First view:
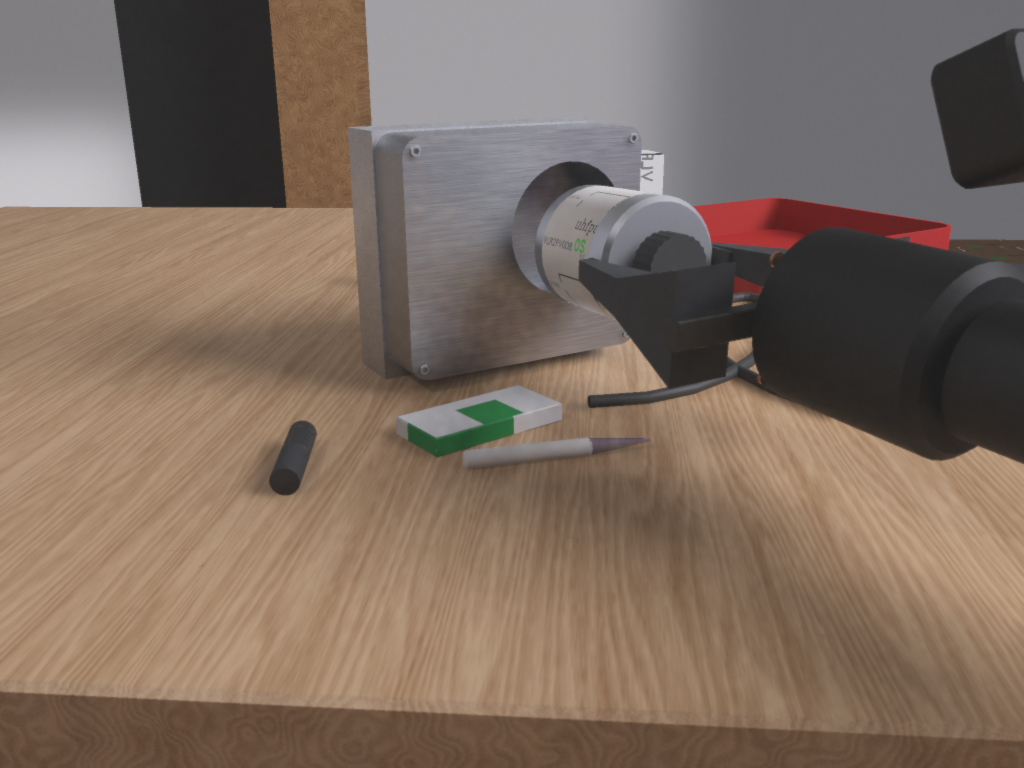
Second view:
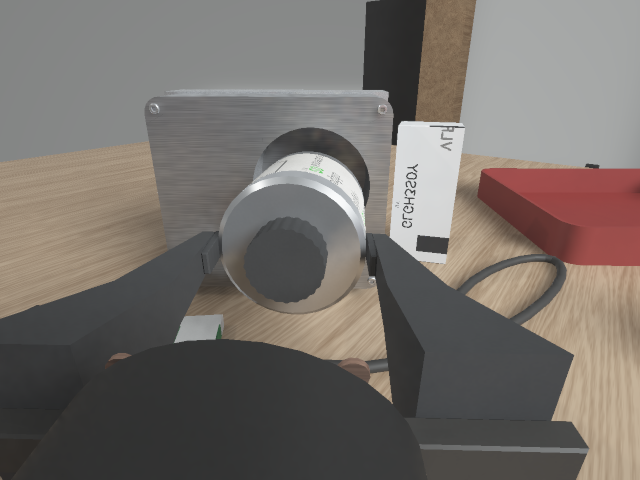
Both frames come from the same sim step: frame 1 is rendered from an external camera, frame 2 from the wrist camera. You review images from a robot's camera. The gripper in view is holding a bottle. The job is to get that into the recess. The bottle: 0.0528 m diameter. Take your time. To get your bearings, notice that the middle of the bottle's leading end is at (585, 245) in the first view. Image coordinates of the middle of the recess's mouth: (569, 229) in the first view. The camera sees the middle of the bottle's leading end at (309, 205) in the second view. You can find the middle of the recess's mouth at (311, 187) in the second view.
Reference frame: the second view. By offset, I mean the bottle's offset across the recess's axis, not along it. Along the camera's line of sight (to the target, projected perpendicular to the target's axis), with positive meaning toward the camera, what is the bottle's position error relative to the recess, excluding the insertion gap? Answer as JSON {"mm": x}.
{"mm": -5.1}
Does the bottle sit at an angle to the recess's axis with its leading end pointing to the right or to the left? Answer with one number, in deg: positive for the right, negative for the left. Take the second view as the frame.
4
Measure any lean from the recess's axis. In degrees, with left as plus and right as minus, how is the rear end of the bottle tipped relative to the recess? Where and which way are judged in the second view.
+4°
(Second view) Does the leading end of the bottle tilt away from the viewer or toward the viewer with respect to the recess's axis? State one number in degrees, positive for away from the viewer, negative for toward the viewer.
1
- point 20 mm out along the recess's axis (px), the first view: (594, 235)
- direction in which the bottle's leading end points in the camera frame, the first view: [-0.44, -0.26, 0.86]
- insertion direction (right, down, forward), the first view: [-0.50, -0.28, 0.82]
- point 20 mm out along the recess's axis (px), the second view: (309, 199)
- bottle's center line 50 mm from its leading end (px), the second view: (293, 243)
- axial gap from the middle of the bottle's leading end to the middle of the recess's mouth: 13.2 mm
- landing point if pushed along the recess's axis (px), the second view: (311, 197)
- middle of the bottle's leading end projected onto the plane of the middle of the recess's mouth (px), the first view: (568, 240)
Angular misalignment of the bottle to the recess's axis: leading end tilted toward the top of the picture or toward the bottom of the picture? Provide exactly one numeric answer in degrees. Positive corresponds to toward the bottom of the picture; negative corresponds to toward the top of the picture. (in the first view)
1
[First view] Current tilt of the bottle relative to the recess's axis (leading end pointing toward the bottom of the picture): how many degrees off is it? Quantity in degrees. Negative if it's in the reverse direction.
1
